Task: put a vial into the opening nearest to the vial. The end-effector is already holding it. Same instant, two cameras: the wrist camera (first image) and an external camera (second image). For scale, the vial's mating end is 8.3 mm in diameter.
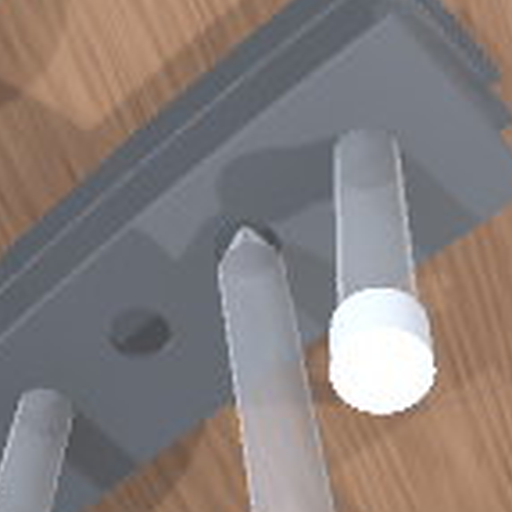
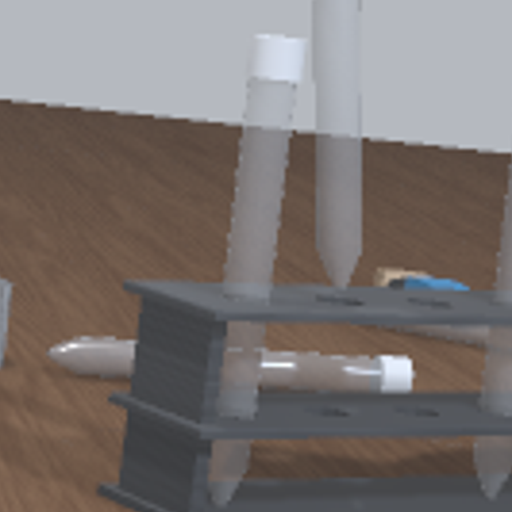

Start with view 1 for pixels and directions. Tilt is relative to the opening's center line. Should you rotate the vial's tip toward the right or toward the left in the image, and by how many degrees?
Toward the right, 9°
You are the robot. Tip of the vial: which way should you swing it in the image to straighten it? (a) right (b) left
a
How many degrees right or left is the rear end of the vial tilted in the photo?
9° right.
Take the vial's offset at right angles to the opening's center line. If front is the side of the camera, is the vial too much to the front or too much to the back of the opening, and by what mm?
Too much to the front, 4 mm.
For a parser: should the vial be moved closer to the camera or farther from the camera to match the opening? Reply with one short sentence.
It should be moved farther from the camera.
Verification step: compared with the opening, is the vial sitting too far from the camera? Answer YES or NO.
NO
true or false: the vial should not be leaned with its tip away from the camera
false
